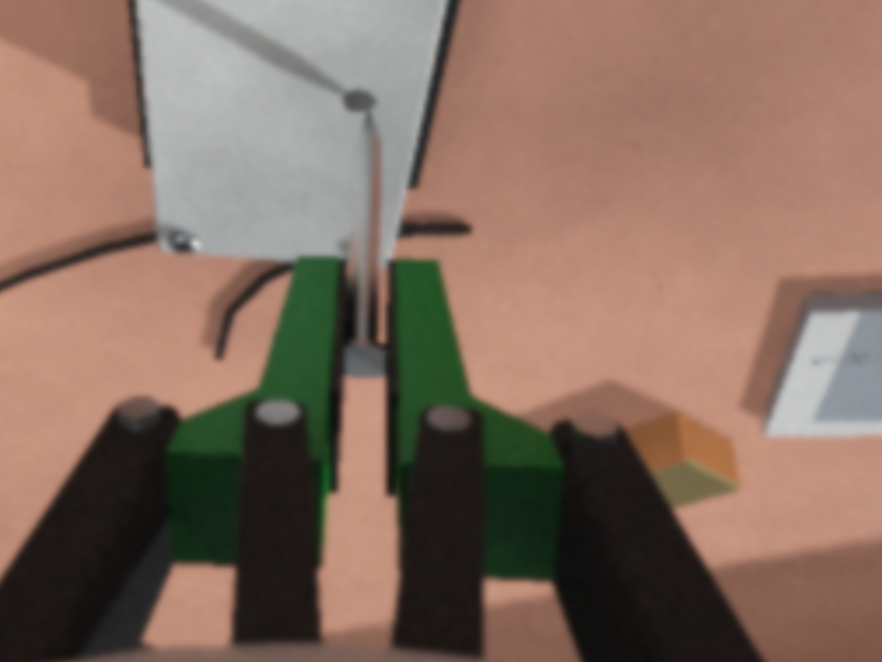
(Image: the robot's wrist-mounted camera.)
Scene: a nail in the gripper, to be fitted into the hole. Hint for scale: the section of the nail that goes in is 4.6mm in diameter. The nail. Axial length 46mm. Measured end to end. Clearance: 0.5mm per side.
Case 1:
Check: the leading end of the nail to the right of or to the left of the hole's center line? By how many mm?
right, 1.8 mm

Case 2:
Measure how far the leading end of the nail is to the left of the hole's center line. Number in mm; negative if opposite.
-1.8
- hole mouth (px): (358,101)
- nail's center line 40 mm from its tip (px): (363,323)
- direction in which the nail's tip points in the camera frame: [0.07, -0.80, 0.59]
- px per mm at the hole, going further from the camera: 4.0
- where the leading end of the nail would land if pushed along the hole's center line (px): (369,107)
